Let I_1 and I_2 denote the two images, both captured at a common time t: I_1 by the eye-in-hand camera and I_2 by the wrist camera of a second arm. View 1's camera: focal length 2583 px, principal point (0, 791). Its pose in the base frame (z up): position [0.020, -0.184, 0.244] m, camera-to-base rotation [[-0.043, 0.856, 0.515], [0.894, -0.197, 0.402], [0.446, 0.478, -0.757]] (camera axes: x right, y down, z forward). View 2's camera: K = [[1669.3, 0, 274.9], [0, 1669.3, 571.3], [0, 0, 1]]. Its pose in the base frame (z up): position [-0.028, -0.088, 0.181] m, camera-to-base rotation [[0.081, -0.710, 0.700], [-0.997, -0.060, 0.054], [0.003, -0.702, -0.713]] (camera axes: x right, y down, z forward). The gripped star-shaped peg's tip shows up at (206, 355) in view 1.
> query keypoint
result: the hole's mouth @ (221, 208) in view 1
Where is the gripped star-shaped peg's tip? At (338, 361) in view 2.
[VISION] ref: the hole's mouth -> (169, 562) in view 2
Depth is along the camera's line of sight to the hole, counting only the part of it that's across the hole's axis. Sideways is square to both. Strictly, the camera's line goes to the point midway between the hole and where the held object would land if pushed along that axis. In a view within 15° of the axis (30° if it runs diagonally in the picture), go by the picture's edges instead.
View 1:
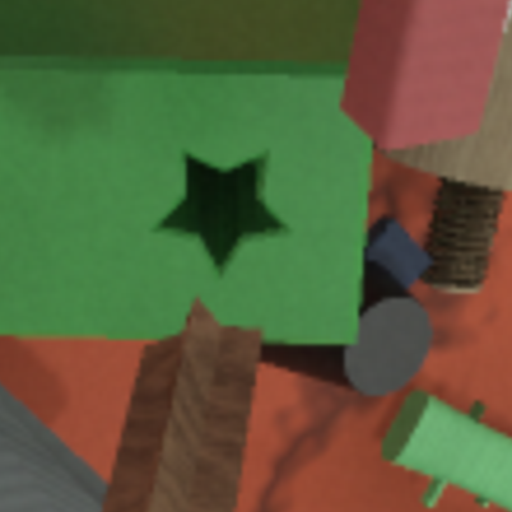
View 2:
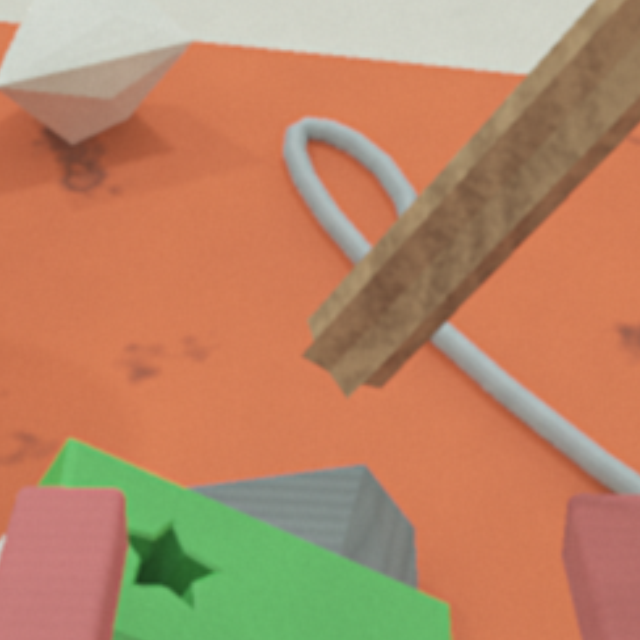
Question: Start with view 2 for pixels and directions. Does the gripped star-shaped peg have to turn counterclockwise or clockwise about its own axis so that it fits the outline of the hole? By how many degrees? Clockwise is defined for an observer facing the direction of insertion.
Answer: 24 degrees counterclockwise
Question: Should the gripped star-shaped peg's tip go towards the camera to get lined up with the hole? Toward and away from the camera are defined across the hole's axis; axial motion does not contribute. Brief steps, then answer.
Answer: View 2: tip at (338, 361), hole at (169, 562)
View 1: tip at (206, 355), hole at (221, 208)
Let g be the gap along the axis, d the offset away from view 2's camera, and s the offset to the right in view 2
s ≈ 1.0 mm
In view 2 it looks 23.7 mm out along the axis: 0.75 g + 0.66 d = 23.7
In view 1 it looks 10.8 mm out along the axis: 0.33 g + 0.84 d - 0.43 s = 10.8
Solving: g = 30.3 mm, d = 1.5 mm
So: Yes
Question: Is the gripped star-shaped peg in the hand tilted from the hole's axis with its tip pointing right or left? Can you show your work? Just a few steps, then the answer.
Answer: Tip at (338, 361)
30 mm back along its center line: (562, 122)
If it were straight, that would be at (536, 105)
The difference has a component of 30.4 px right
At about 12.59 px/mm, that's 30.4 / 12.59 = 2.4 mm
Its rear end leans asin(2.4 / 30) = 5° that way, so its tip points left
So: Left
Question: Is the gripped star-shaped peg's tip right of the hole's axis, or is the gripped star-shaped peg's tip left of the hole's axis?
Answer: Right
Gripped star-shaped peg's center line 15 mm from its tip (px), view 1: (190, 435)
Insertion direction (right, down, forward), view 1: [0.06, -0.53, 0.85]
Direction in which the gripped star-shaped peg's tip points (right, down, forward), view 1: [0.14, -0.52, 0.84]
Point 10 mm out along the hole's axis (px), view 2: (216, 500)
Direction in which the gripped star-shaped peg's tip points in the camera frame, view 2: [-0.57, 0.56, 0.60]
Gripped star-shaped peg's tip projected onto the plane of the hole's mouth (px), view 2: (183, 560)
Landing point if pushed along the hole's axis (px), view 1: (203, 219)
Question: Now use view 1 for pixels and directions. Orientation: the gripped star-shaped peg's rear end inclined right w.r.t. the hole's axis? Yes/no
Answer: No
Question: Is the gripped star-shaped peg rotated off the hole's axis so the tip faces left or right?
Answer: Right
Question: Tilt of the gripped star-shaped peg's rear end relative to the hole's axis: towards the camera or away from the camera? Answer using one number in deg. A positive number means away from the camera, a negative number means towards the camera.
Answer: -1
